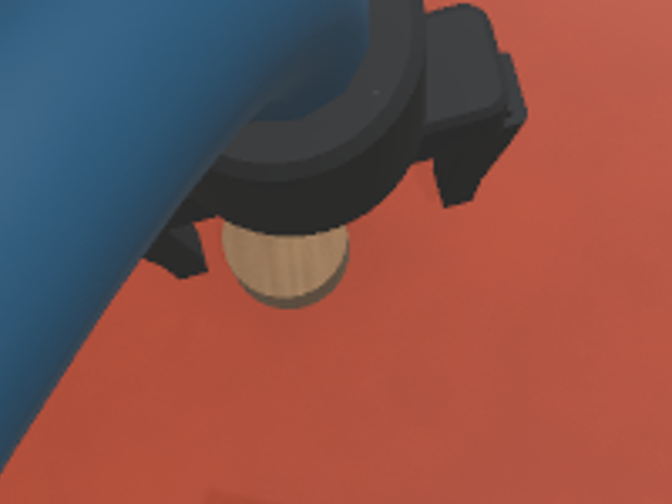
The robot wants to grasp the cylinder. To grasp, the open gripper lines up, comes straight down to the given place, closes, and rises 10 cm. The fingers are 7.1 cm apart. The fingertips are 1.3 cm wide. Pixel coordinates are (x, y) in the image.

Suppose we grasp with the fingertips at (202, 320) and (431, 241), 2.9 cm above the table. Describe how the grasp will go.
The fingers miss it, and close on air.
